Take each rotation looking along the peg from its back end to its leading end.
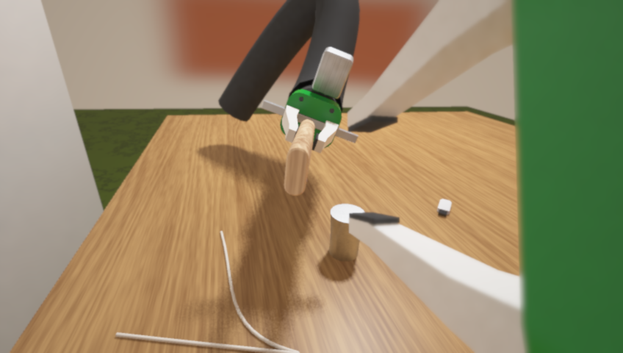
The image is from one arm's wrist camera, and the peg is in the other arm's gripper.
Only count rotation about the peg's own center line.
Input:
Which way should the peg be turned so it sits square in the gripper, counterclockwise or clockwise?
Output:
counterclockwise
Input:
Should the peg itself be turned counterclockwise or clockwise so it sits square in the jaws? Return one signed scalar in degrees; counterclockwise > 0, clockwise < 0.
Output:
14
